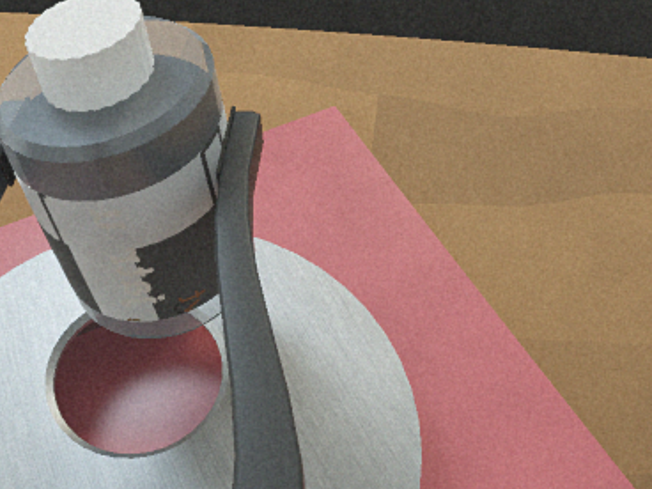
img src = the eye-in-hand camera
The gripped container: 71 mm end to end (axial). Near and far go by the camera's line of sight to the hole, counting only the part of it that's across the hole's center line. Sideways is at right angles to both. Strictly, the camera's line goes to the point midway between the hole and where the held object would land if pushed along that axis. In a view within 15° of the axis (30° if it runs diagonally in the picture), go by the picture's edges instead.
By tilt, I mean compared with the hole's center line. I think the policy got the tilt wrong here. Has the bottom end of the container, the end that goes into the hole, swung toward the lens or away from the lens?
toward
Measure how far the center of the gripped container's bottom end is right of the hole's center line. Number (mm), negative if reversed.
18
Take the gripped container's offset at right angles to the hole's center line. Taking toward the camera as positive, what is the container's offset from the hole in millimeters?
-5 mm
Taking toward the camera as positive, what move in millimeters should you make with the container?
5 mm
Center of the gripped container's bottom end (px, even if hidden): x=164, y=265
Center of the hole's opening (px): x=134, y=370
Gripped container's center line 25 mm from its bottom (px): x=139, y=195
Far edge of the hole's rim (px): x=108, y=305
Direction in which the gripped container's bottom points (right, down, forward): [0.06, 0.78, 0.62]
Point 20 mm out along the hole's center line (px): x=114, y=332
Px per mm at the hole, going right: 3.6
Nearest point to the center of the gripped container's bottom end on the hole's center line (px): x=103, y=309
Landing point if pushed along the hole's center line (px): x=188, y=330
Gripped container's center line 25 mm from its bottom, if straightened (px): x=142, y=198
